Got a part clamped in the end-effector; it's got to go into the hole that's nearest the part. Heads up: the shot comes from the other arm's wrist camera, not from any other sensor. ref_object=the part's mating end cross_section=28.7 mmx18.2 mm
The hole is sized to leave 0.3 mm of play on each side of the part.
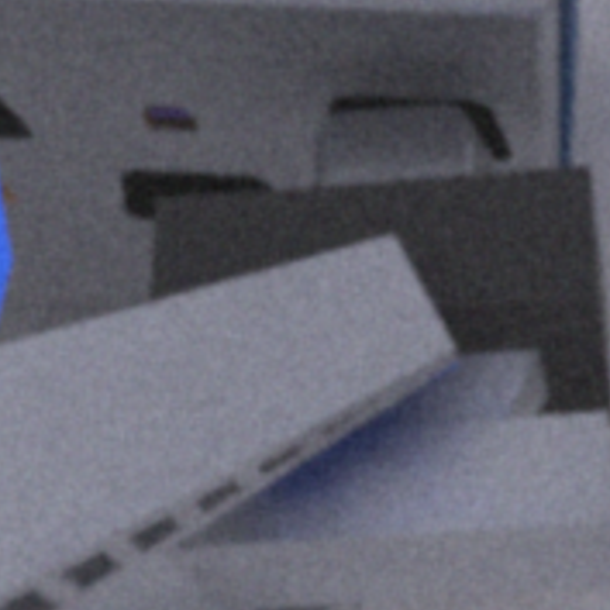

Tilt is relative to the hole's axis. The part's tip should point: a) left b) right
b
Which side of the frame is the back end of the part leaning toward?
Right
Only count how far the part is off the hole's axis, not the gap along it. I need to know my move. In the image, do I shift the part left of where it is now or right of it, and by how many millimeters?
Right of it, 2.3 mm
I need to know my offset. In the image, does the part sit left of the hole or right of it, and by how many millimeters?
Left of it, 2.3 mm
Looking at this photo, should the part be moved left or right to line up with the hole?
It should be moved right.
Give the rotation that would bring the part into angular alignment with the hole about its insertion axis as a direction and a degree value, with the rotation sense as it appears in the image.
clockwise 4 deg
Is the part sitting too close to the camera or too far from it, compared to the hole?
Too close
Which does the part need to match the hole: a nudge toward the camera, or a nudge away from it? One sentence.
It needs a nudge away from the camera.
